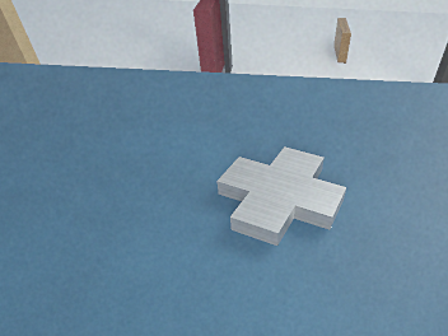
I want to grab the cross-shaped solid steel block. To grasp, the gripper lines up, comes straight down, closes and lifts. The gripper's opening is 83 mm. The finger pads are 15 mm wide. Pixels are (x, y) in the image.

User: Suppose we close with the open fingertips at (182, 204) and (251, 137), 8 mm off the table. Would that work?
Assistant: No.
